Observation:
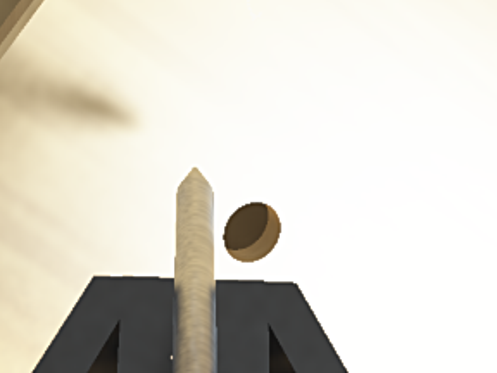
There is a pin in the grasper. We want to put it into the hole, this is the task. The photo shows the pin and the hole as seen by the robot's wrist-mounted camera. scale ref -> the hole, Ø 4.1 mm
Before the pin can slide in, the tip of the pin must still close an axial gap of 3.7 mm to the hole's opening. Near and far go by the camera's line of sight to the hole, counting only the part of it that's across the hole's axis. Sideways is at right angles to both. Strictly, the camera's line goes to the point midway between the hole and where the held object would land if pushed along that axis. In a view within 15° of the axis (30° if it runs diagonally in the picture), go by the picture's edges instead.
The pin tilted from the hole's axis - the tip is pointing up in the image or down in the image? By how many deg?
18° up

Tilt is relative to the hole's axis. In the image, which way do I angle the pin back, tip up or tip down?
Tip down

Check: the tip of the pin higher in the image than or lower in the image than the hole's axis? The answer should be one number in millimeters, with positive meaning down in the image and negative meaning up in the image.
0

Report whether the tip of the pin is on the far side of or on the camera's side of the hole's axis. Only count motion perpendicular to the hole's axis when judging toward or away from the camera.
Camera's side

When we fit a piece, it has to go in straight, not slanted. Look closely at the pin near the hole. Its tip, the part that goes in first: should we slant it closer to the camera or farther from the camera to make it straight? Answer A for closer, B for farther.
A

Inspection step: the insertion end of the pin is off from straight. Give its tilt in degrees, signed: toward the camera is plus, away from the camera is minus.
-12°
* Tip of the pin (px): [195, 169]
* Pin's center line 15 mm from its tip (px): [194, 294]
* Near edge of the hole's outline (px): [232, 213]
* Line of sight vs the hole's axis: 32°
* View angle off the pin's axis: 25°
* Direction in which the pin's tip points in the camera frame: [0.01, -0.20, 0.98]
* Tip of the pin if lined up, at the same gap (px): [275, 254]
